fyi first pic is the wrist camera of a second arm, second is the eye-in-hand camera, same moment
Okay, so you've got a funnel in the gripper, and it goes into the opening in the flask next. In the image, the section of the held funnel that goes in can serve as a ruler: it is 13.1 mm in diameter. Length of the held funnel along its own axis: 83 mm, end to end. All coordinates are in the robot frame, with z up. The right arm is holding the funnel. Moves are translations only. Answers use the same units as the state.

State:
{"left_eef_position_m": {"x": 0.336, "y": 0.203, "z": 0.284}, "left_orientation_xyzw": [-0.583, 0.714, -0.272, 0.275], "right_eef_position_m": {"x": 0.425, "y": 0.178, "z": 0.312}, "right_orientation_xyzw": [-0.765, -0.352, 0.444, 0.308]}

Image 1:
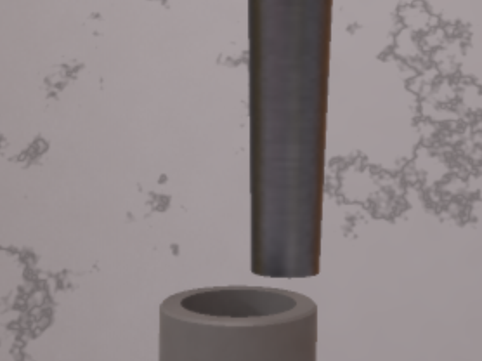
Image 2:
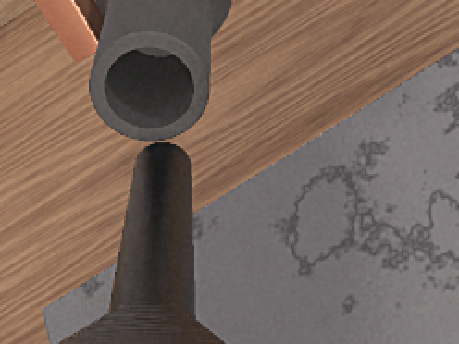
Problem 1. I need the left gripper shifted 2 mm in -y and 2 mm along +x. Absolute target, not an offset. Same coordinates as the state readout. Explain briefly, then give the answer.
Now at {"x": 0.336, "y": 0.203, "z": 0.284}
Move by {"x": 0.002, "y": -0.002, "z": 0.000}
x: 0.336 + 0.002 = 0.338
y: 0.203 - 0.002 = 0.201
z: 0.284 + 0.000 = 0.284
Answer: {"x": 0.338, "y": 0.201, "z": 0.284}
